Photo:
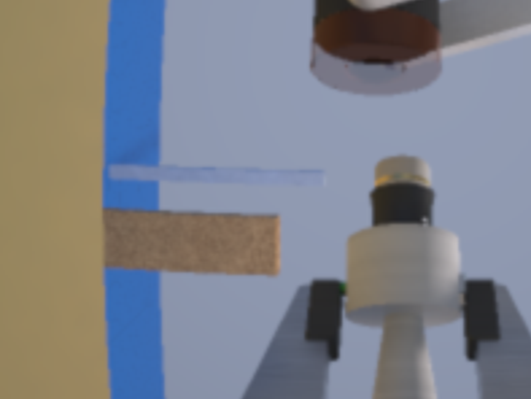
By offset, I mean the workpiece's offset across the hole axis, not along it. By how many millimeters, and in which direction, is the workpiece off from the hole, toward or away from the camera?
10.8 mm away from the camera
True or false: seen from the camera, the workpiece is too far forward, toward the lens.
False
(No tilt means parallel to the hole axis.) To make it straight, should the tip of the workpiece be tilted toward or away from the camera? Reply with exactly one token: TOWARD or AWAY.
TOWARD
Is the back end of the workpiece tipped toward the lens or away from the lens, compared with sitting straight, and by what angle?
Toward the lens, 8°
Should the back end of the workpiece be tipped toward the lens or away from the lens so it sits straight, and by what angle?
Away from the lens, 8°
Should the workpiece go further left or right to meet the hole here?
left
